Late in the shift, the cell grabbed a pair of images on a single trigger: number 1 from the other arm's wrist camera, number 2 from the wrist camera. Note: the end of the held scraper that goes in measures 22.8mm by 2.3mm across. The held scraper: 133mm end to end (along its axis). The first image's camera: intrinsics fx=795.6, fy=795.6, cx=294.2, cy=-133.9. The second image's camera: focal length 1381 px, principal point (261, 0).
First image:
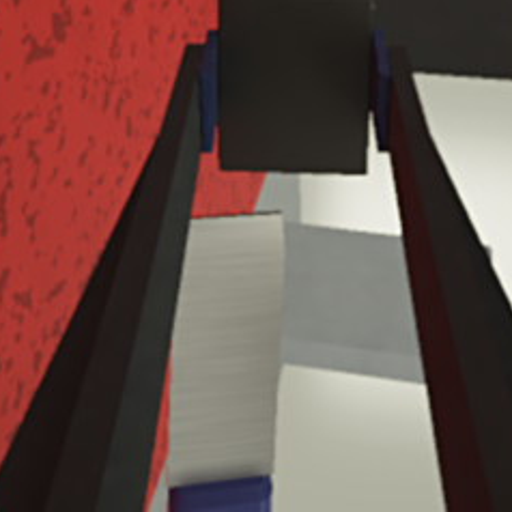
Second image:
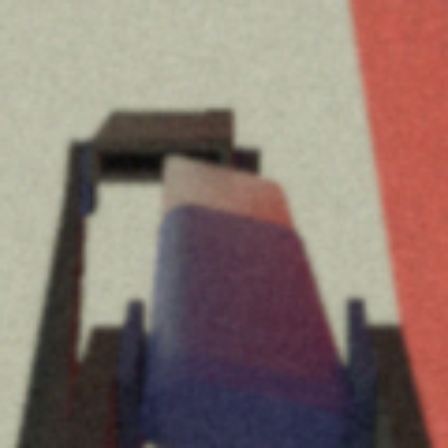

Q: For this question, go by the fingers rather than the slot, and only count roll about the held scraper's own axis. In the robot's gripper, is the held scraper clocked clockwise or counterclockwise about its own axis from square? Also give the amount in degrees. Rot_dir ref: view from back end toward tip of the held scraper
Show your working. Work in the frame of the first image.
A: Across its tip, its midline runs from (179, 218) to (281, 212)
Square in the fingers, that would run from (180, 211) to (281, 219)
So it's rolled about 14° clockwise
So: 14 deg clockwise
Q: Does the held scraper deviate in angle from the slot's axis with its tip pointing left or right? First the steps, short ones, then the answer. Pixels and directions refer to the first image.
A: Tip at (231, 215)
50 mm back along its center line: (222, 436)
If it were straight, that would be at (231, 432)
The difference has a component of 9.0 px left
At about 4.69 px/mm, that's 9.0 / 4.69 = 1.9 mm
Its back end leans asin(1.9 / 50) = 2° that way, so its tip points right
So: right
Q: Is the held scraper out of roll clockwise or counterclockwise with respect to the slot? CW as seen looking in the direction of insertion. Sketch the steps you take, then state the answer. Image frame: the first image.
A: Across its tip, its midline runs from (179, 218) to (281, 212)
Matched to the slot, that would run from (180, 211) to (281, 219)
So it's rolled about 14° clockwise
So: clockwise
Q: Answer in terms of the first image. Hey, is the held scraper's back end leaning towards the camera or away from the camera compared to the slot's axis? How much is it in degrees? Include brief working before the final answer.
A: Tip at (231, 215)
50 mm back along its center line: (222, 436)
If it were straight, that would be at (231, 432)
The difference has a component of 3.9 px towards the camera
At about 3.95 px/mm, that's 3.9 / 3.95 = 1.0 mm
Its back end leans asin(1.0 / 50) = 1° that way, so its tip points away from the camera
So: 1 deg towards
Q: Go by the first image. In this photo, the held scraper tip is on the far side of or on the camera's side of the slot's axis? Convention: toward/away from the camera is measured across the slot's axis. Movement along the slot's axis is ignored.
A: far side
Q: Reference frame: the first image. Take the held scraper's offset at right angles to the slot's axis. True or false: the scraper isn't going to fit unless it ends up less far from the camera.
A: True
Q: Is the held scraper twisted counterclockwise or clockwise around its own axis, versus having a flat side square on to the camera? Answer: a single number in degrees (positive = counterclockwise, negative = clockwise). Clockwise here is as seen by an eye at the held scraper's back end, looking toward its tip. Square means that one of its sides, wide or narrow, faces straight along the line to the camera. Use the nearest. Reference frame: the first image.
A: -8
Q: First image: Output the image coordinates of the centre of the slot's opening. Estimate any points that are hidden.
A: (294, 163)
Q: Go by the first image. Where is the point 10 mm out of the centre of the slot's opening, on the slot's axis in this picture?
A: (293, 209)
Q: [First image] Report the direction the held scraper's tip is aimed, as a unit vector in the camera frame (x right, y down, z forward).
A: [0.05, -0.99, -0.12]
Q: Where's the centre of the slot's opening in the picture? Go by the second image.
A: (160, 162)
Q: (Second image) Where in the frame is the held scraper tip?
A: (222, 170)
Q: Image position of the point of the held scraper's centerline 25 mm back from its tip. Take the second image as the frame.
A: (225, 197)
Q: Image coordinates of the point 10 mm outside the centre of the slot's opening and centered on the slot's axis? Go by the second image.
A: (157, 170)
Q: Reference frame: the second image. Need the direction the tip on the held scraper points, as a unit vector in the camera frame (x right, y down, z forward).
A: [-0.05, -0.07, 1.00]
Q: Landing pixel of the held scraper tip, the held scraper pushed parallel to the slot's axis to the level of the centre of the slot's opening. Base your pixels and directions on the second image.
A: (223, 160)
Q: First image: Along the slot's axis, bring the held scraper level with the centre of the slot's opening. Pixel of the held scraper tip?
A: (231, 160)
